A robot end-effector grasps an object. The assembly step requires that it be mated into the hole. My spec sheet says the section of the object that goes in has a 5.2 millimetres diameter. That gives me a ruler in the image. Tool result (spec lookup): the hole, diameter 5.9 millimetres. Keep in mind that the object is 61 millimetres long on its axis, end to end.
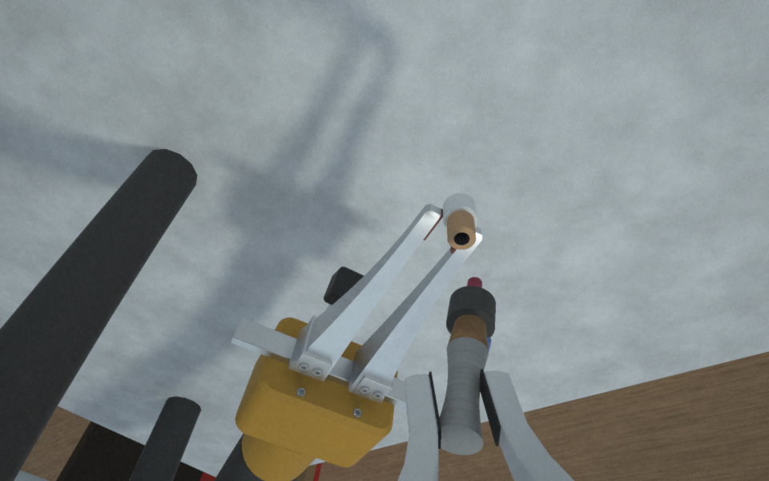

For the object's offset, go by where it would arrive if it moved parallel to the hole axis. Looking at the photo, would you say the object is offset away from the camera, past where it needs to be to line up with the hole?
Yes
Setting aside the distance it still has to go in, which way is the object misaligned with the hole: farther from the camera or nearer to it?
Farther
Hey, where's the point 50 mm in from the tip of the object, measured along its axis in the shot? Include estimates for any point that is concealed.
(462, 401)
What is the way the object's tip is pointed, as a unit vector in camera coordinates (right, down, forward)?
[0.22, -0.56, 0.80]
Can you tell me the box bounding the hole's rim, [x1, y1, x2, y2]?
[454, 232, 469, 245]
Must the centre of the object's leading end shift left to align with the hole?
Yes
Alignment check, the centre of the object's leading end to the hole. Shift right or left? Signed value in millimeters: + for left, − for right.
+3.4
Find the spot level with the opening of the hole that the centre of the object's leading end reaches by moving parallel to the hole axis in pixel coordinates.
(471, 247)
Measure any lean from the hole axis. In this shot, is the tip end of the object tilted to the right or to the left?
It's tilted to the right.
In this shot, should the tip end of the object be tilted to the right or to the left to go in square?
It should be tilted to the left.
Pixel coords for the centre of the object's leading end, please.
(474, 282)
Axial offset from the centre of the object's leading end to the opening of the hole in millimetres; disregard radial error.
20.9 mm
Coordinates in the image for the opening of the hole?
(461, 238)
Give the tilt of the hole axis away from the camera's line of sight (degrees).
35°
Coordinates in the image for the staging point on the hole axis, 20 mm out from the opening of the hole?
(464, 271)
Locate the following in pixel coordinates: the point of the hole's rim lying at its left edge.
(454, 239)
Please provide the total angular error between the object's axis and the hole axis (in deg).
8°
